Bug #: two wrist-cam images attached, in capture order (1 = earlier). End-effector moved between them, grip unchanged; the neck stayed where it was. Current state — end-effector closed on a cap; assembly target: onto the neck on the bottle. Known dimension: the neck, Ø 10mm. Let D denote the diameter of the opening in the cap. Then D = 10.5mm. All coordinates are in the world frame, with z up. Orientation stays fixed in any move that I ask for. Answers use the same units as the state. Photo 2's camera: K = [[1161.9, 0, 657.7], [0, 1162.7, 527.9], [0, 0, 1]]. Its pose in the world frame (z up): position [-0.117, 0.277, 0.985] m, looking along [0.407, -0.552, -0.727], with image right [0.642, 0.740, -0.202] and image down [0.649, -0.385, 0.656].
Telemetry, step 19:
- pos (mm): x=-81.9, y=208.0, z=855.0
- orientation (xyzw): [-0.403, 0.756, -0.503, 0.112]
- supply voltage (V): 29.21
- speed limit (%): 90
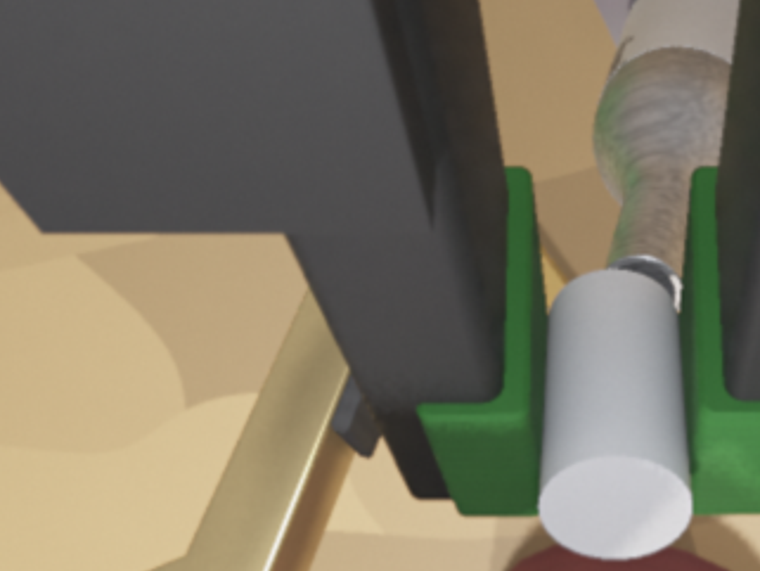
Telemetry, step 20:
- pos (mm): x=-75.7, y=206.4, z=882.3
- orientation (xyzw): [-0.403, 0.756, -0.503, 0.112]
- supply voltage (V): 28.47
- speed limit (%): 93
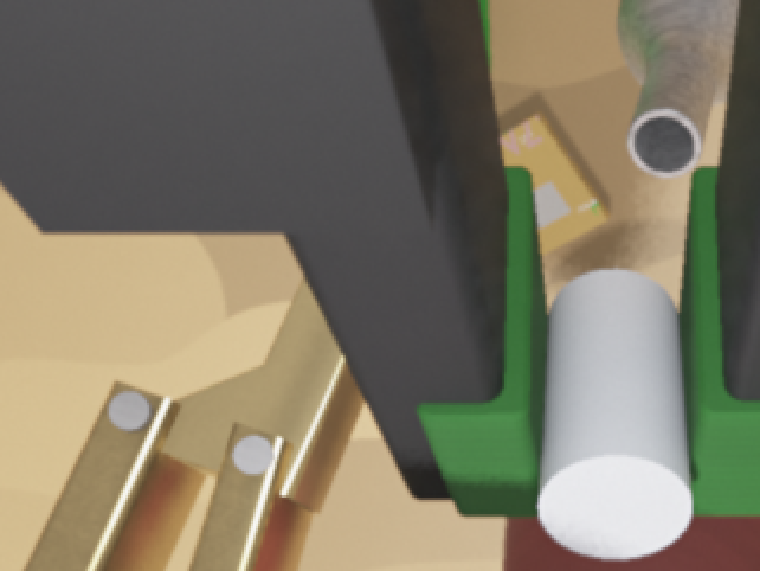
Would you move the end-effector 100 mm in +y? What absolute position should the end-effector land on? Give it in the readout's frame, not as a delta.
x=-75.7, y=306.4, z=882.3
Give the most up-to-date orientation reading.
[-0.403, 0.756, -0.503, 0.112]
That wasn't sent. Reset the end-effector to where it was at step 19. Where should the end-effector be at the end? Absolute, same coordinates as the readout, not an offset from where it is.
x=-81.9, y=208.0, z=855.0
